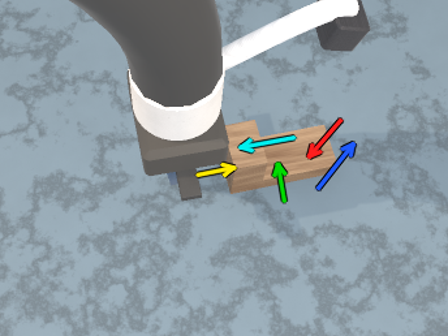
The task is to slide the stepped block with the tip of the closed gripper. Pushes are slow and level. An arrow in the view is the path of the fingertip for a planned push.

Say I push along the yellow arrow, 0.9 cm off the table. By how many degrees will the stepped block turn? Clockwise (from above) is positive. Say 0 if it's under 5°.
0
